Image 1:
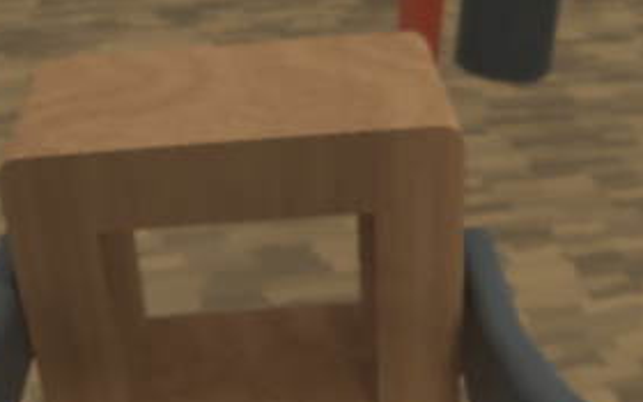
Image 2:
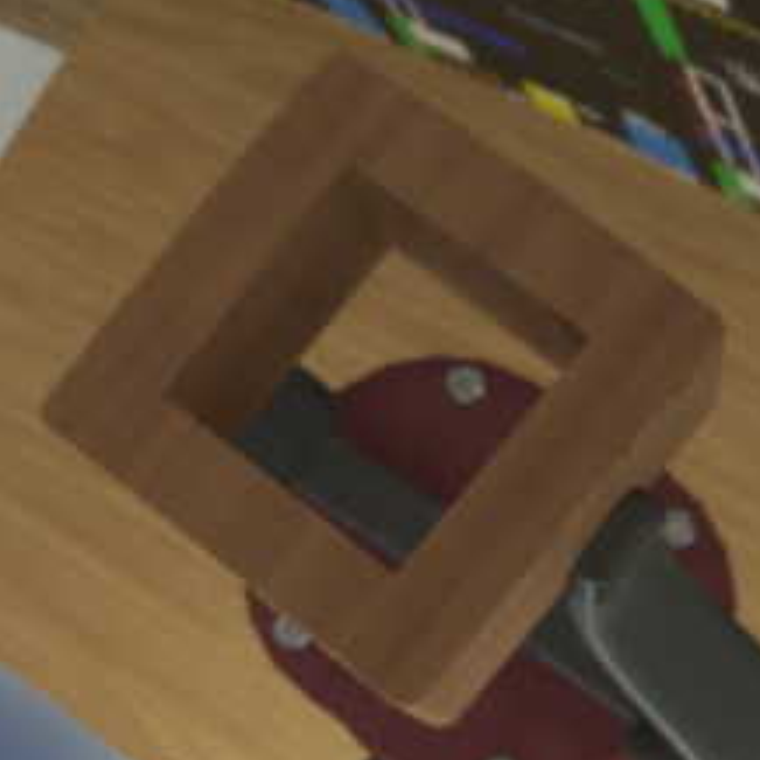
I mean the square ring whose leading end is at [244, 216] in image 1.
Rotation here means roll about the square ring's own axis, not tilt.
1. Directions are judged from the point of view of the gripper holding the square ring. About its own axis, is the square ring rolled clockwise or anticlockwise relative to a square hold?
Anticlockwise
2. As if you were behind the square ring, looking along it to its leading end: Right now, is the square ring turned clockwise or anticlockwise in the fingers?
Anticlockwise
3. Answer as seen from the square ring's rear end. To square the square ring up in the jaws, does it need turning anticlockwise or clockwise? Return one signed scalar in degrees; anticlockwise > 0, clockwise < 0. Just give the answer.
-4
